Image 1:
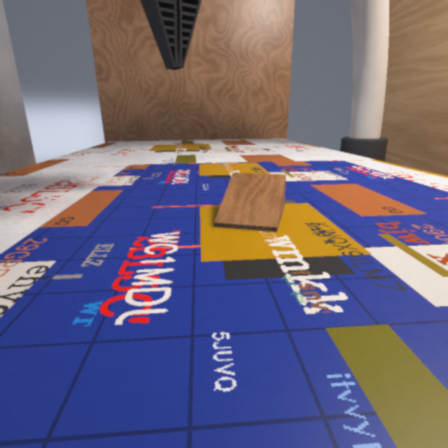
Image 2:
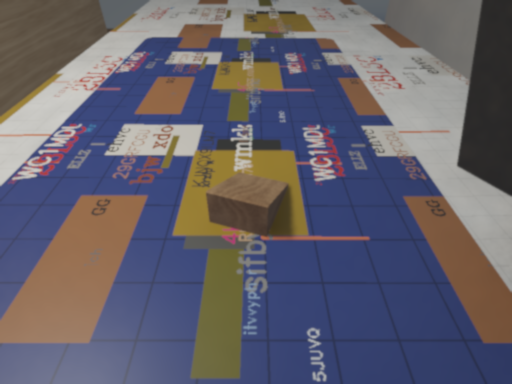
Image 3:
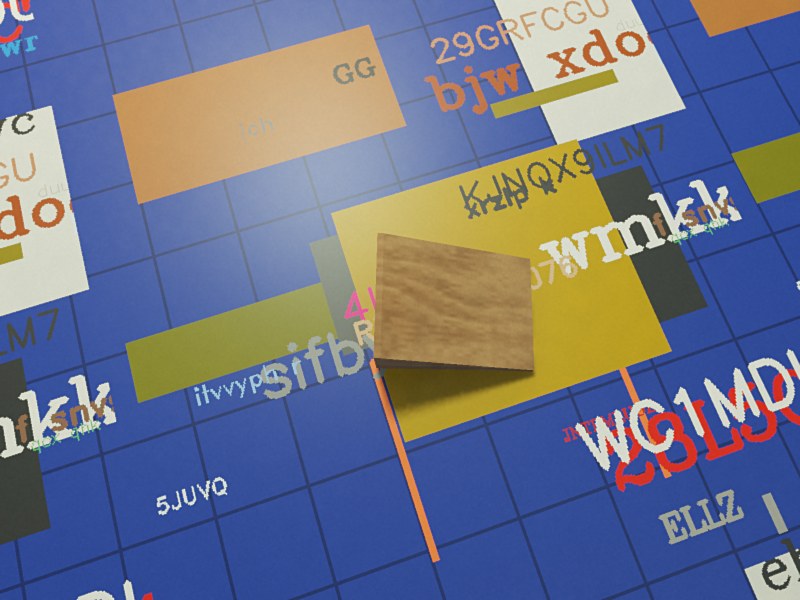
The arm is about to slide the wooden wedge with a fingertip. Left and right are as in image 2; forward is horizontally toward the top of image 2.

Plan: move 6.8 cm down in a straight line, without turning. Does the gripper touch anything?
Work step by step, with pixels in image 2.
Path of the gripper's tip: [506, 179] to [402, 332]
Height above the table: 10.5 cm to 3.7 cm
Nothing is in the way.
Answer: No
